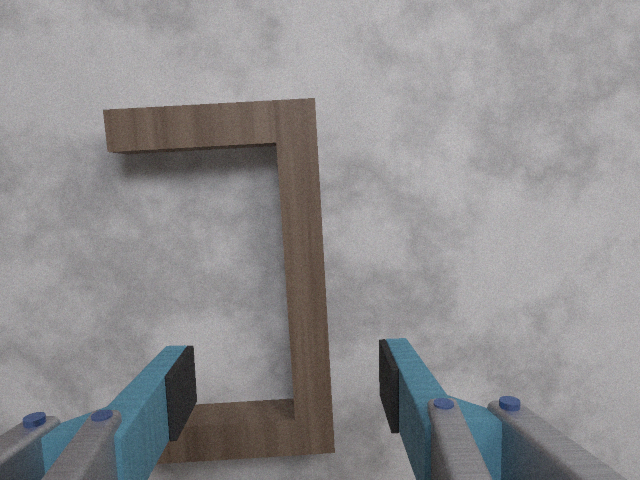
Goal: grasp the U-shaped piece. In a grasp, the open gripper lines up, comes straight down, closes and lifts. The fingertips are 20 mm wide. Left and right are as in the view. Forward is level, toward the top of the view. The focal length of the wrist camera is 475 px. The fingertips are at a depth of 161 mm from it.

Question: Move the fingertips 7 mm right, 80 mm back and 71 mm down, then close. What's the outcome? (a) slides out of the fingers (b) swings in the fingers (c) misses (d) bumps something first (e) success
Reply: c
